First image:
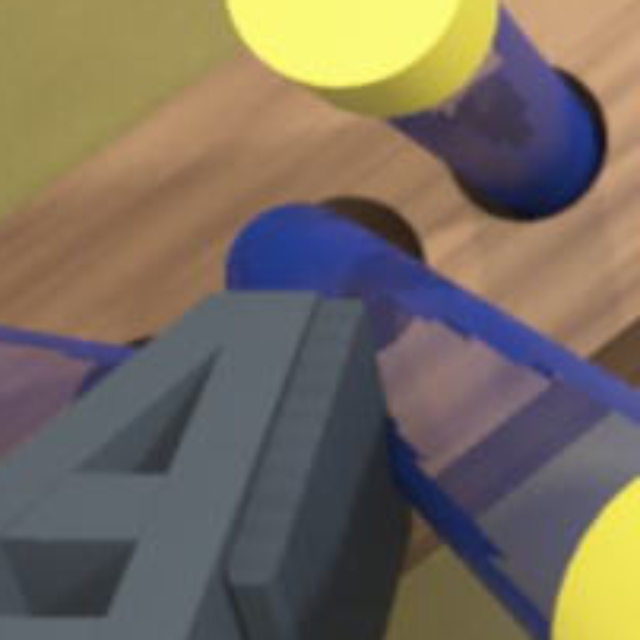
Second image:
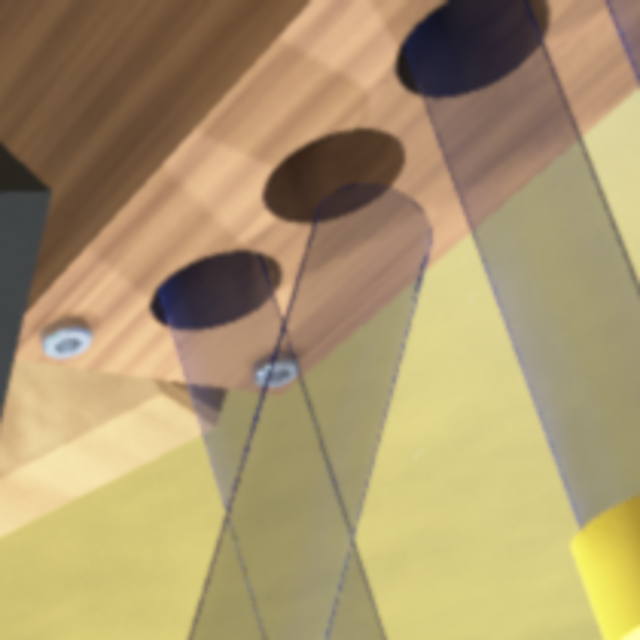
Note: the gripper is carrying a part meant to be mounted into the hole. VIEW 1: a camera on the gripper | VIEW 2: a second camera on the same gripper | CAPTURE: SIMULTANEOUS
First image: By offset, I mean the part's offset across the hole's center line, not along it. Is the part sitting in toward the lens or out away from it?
out
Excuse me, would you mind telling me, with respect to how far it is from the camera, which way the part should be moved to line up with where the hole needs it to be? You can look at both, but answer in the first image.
Nearer the camera
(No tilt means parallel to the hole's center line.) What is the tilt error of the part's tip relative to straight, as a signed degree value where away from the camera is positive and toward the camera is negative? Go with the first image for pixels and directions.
+31°
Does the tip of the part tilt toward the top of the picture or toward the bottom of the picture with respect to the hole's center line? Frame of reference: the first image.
Up
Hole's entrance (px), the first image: [344, 278]
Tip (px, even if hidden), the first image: [295, 269]
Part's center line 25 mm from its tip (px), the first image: [361, 323]
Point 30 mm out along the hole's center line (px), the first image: [215, 232]
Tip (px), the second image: [376, 221]
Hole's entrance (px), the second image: [334, 177]
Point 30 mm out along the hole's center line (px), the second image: [433, 468]
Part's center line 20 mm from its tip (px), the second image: [325, 401]
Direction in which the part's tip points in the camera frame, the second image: [0.25, -0.88, 0.40]
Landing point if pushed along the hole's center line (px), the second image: [358, 169]
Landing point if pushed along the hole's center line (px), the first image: [316, 276]
